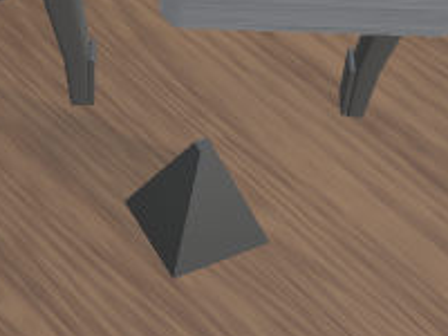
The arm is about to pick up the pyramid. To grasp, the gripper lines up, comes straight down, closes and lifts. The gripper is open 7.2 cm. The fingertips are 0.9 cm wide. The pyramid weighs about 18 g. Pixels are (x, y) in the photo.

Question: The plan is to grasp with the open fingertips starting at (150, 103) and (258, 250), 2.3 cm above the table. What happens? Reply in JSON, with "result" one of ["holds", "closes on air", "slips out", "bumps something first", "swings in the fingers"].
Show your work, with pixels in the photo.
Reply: Way in: clear.
The fingers overlap it by 1.6 cm from their tips.
Width at the pads: 1.6 cm
Once gripped, the pads press on it about 20° from head-on.
Weight: about 18 g
Center of mass: (198, 200), 0.1 cm horizontally from the middle of where it's gripped
The pads can hold that.
Answer: {"result": "holds"}
